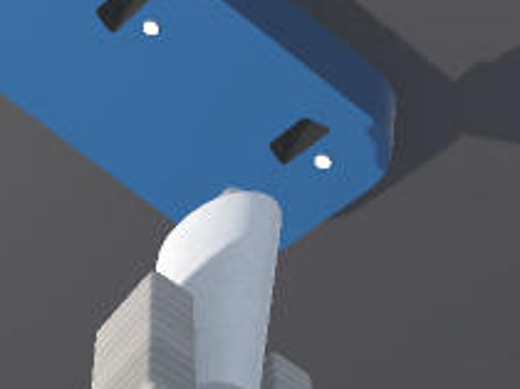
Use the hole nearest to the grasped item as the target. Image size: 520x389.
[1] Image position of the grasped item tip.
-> (224, 207)

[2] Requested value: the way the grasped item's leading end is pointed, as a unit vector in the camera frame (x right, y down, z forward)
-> [0.19, -0.53, 0.83]

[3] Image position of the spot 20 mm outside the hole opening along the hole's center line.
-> (277, 247)

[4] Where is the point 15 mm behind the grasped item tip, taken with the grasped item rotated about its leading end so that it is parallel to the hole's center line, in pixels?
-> (201, 302)

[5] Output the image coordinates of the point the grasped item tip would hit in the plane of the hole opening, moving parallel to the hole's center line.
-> (249, 102)

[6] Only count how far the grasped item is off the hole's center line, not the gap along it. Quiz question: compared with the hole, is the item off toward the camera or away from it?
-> Toward it

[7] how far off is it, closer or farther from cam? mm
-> closer, 4.5 mm

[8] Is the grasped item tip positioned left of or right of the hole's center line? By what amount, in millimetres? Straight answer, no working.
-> left, 7.1 mm

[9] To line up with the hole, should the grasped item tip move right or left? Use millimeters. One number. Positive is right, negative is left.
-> +7.1

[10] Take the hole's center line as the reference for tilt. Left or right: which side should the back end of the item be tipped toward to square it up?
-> Left

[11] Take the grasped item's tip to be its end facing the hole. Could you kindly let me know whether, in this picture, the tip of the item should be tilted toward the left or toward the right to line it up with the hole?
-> The tip should be tilted toward the right.
